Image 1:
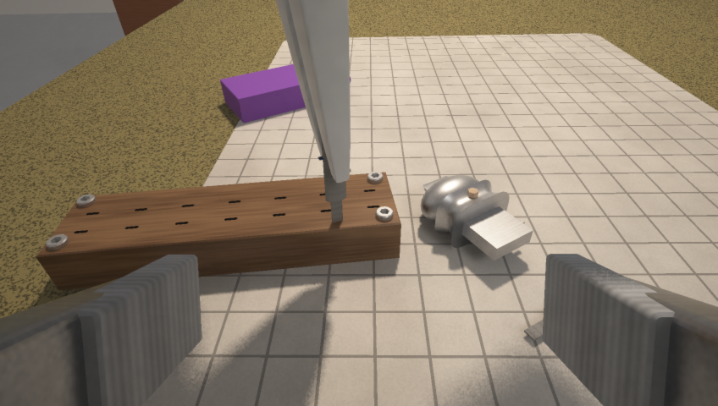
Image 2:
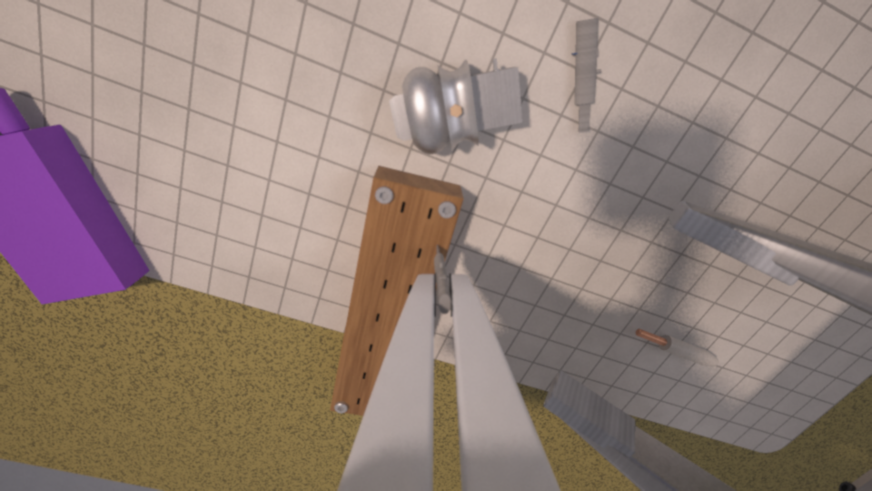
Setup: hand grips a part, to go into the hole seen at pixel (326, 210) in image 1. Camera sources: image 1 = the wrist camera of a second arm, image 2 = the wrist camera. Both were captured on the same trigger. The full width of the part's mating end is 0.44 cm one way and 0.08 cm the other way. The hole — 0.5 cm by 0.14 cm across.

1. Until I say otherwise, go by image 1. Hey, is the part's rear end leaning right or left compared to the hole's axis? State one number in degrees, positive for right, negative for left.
0.7
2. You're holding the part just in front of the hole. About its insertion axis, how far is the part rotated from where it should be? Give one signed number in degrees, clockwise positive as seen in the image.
-14.3°
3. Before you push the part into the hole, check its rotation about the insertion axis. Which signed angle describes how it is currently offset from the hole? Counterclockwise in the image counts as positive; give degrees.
+14.3°
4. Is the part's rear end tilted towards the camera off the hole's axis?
Yes
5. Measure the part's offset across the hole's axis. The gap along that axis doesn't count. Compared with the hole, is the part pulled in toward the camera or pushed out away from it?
Pulled in
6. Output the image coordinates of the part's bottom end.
x=337, y=220
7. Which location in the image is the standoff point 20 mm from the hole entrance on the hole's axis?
x=322, y=167
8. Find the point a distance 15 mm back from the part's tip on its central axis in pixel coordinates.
x=335, y=189
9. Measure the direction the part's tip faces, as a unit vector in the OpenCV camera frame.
[0.01, 0.77, 0.63]
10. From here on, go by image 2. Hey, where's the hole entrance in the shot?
x=419, y=253
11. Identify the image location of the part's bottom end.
x=437, y=249
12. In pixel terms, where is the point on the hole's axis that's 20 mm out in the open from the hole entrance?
x=418, y=278
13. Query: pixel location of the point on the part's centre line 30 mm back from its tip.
x=442, y=288
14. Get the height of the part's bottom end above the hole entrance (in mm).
0.2 mm
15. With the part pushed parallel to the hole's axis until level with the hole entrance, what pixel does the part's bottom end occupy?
x=437, y=248
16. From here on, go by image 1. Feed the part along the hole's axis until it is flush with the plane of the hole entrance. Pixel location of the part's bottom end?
x=337, y=221
